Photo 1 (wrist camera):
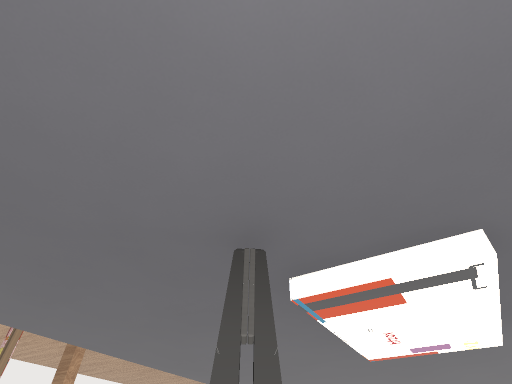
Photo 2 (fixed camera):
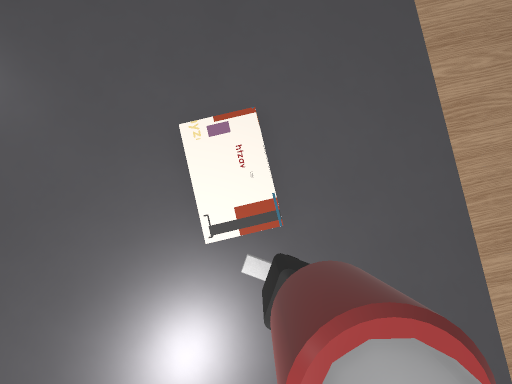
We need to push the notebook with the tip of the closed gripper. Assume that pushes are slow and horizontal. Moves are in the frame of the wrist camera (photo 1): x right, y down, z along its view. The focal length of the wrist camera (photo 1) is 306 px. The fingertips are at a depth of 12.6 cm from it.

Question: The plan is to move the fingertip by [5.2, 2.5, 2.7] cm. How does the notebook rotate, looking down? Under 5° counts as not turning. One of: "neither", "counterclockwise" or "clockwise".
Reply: neither

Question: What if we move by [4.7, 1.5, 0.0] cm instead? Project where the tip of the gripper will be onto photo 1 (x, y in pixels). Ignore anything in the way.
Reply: [363, 289]

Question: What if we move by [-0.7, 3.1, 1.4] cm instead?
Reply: [234, 316]
